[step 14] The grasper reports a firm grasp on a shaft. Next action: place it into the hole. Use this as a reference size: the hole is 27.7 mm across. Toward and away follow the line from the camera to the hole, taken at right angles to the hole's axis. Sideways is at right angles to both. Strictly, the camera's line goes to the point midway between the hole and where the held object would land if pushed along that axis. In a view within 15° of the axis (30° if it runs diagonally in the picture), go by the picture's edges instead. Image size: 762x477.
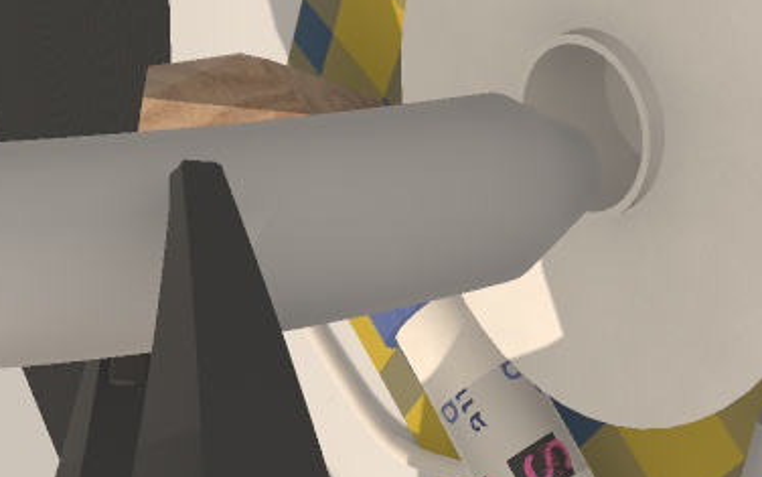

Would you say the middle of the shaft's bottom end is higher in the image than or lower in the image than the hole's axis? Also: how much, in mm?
Lower, 5.5 mm

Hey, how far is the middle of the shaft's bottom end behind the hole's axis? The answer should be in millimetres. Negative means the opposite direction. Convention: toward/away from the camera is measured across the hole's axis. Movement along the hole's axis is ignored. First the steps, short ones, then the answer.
Tip at (571, 171), hole at (579, 129)
Gap along the axis ≈ 10.0 mm
Pushed straight in, it lands at (611, 151)
Its miss has a component of 22.4 px toward the viewer
Scale that way ≈ 4.36 px/mm
Offset = 22.4 / 4.36 = 5.1 mm
Final answer: -5.1

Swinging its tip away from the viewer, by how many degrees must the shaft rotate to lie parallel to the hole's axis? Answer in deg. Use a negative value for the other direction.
0

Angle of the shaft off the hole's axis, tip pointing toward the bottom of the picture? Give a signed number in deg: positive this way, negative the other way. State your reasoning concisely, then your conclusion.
Tip at (571, 171)
50 mm back along its center line: (286, 224)
If it were straight, that would be at (301, 287)
The difference has a component of 65.1 px toward the top of the picture
At about 7.82 px/mm, that's 65.1 / 7.82 = 8.3 mm
Its rear end leans asin(8.3 / 50) = 10° that way, so its tip points toward the bottom of the picture
Final answer: +10
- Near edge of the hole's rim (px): (634, 99)
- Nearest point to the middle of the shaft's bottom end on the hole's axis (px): (539, 147)
